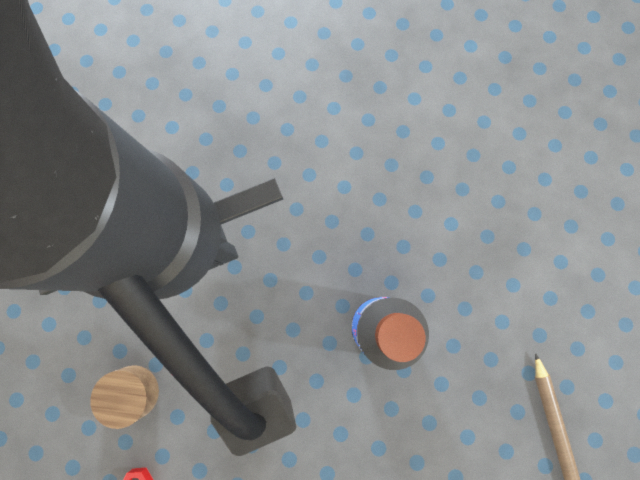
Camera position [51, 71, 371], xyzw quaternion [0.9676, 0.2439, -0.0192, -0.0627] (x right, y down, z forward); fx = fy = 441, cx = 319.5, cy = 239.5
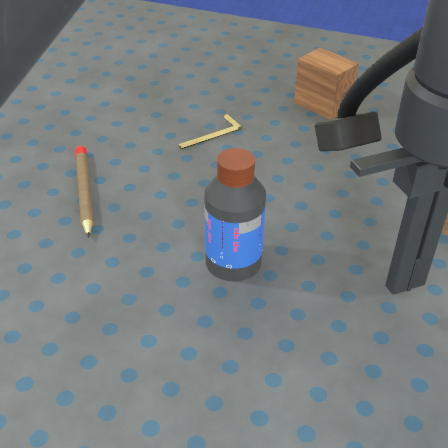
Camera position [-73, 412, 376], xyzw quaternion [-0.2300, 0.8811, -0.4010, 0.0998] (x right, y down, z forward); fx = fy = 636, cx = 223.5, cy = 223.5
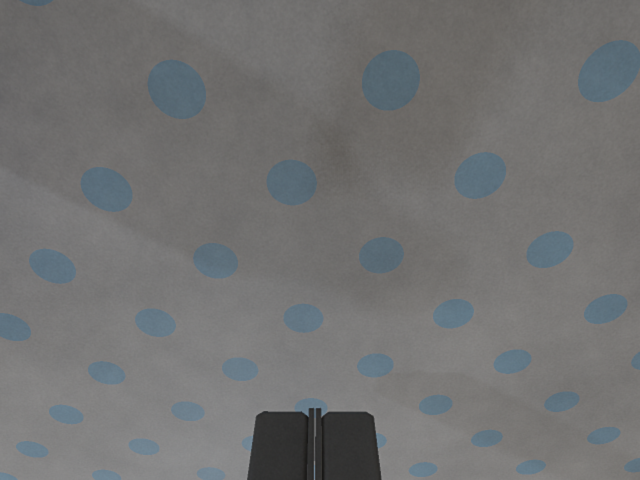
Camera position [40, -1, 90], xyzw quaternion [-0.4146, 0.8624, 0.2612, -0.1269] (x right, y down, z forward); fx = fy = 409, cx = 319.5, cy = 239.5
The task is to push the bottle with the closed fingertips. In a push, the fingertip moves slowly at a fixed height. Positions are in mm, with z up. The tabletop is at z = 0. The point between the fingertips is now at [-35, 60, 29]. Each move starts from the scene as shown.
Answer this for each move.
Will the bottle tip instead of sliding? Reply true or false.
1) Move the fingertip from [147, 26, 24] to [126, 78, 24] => false
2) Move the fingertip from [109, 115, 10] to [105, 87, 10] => false
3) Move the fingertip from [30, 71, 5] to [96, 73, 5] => false
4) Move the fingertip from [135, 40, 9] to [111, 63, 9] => false
